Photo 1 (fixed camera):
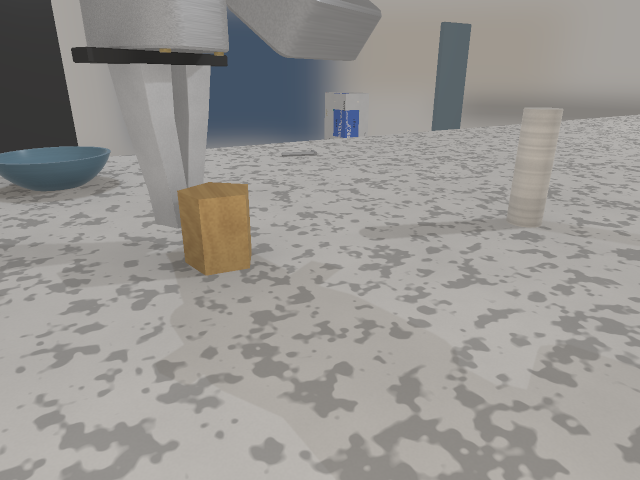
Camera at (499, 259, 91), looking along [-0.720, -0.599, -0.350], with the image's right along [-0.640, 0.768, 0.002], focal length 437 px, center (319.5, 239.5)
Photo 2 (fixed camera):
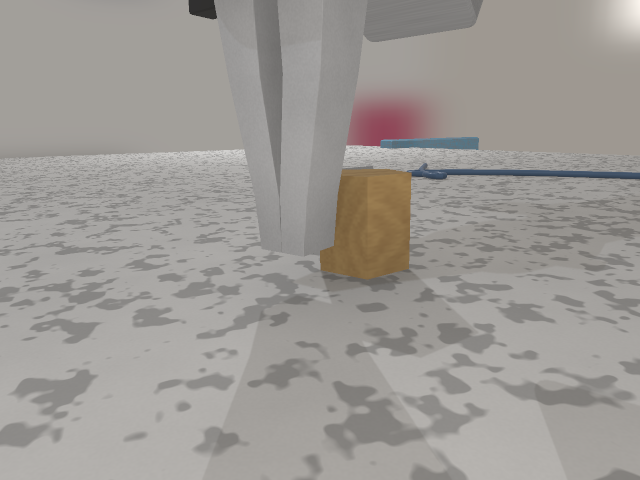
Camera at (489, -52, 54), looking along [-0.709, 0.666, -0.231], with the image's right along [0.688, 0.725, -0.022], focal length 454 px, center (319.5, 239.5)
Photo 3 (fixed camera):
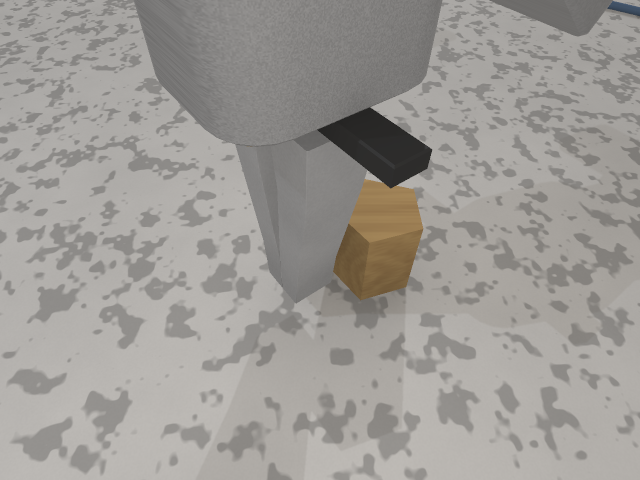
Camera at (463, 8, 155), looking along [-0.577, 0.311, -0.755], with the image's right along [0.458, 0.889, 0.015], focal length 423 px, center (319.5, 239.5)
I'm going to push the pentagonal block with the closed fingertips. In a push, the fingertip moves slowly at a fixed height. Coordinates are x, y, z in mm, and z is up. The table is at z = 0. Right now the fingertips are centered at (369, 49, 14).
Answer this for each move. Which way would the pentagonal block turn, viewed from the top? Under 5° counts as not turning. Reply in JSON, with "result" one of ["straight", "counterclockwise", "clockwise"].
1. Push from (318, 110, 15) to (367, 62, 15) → {"result": "counterclockwise"}
